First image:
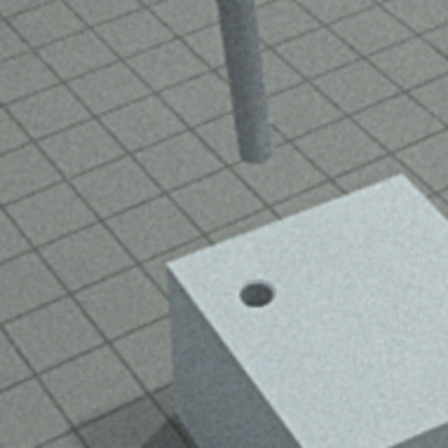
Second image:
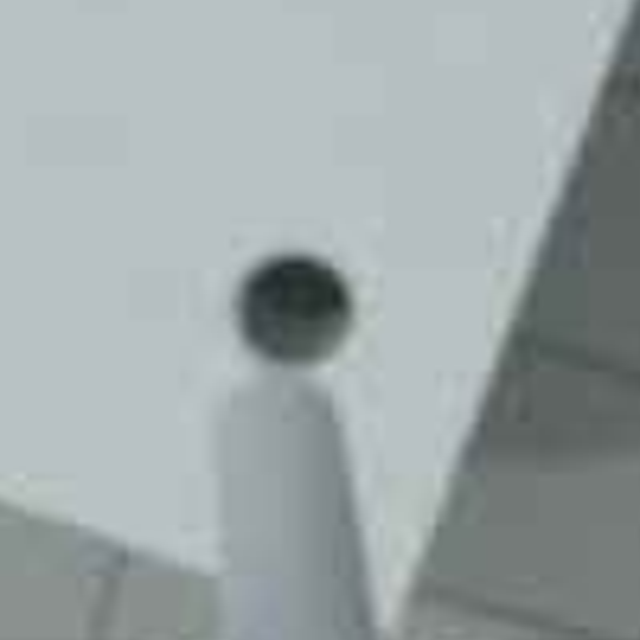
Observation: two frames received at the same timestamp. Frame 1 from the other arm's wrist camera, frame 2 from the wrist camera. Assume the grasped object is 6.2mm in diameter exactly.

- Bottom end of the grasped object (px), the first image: (257, 155)
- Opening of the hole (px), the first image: (256, 293)
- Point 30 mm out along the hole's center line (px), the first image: (256, 175)
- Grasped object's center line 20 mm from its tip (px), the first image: (244, 62)
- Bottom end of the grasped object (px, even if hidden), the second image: (277, 430)
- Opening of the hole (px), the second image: (296, 313)
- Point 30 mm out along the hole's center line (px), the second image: (279, 412)
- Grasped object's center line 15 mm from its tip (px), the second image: (288, 527)
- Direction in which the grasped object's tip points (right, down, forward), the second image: [-0.06, -0.32, 0.94]
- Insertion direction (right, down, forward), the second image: [0.00, -0.24, 0.97]
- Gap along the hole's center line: 34.7 mm
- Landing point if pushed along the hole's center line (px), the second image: (296, 312)
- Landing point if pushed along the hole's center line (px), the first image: (256, 293)
